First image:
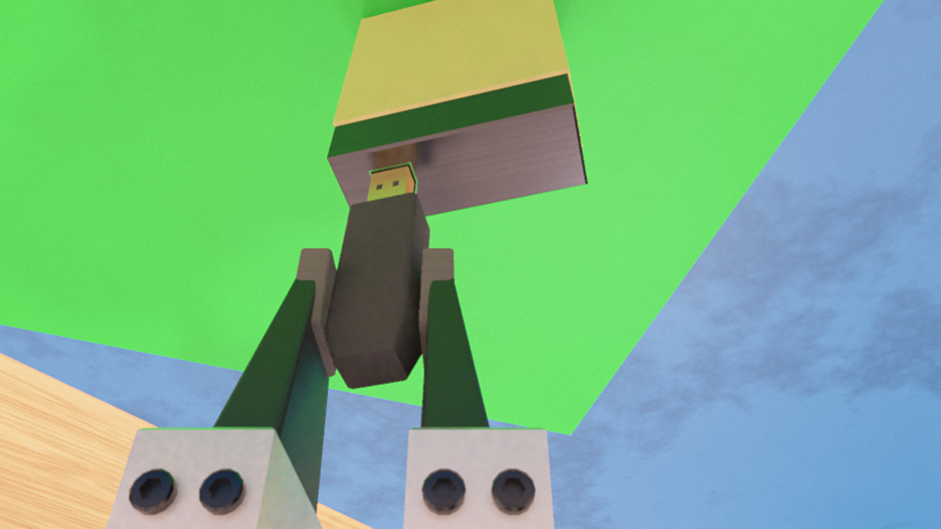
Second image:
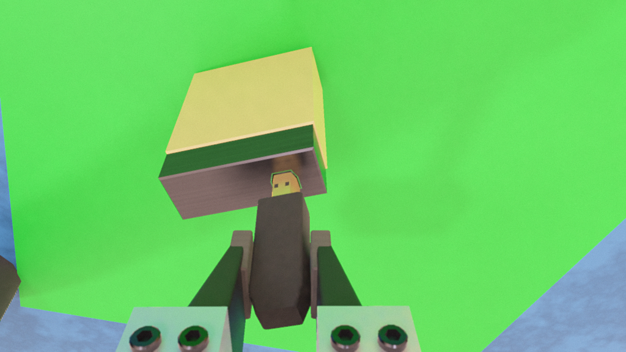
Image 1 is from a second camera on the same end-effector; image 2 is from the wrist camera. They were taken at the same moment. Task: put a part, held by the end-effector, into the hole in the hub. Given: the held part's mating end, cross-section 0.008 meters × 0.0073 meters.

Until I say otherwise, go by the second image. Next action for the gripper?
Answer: It's lined up and straight, so push it straight in.
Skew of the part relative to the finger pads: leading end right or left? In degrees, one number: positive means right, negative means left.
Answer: 0
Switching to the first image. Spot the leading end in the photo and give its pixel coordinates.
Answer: (395, 183)
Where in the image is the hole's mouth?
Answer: (395, 182)
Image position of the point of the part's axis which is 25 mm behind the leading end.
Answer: (385, 260)
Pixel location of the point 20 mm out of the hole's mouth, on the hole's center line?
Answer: (388, 242)
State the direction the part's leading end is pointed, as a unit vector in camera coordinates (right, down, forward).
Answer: [0.00, -0.67, 0.74]
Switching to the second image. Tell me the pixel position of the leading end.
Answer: (285, 181)
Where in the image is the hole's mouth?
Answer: (284, 181)
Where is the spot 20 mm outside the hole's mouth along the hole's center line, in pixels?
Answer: (283, 225)
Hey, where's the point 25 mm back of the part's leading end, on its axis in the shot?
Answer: (282, 238)
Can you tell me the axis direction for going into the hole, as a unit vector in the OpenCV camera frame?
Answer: [-0.01, -0.64, 0.77]
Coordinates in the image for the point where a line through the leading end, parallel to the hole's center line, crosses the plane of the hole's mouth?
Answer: (285, 181)
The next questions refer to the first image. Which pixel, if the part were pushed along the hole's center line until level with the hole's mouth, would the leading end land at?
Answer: (395, 182)
